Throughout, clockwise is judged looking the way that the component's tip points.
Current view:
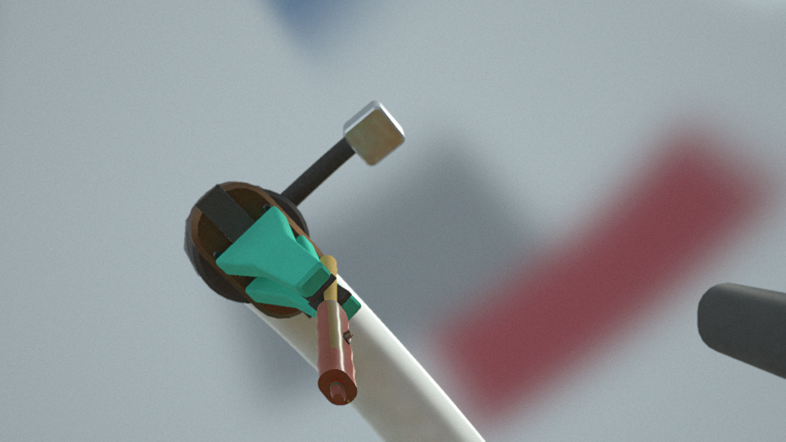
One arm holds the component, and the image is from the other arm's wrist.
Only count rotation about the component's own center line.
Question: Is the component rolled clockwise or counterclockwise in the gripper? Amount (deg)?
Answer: 6.0 deg counterclockwise

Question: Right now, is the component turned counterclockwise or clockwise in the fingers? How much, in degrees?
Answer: 6.0 deg counterclockwise
